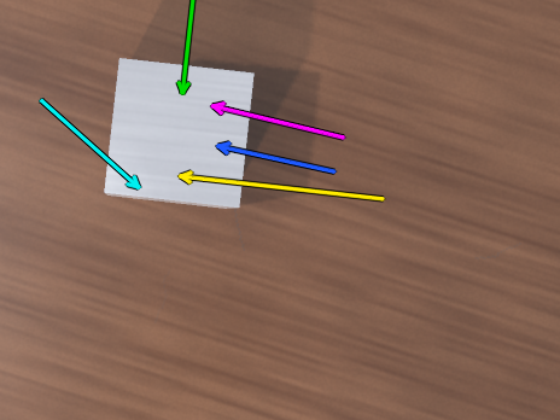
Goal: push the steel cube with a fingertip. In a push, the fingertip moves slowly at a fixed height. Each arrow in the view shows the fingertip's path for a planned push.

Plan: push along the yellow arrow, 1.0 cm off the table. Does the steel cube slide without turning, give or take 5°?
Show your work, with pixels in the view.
The push goes from (382, 198) to (180, 176).
In the view, it goes mostly left.
The center of mass is at (175, 138).
The push's line passes below the center of mass.
Pushing left, below the center of mass, turns it clockwise.
Answer: No
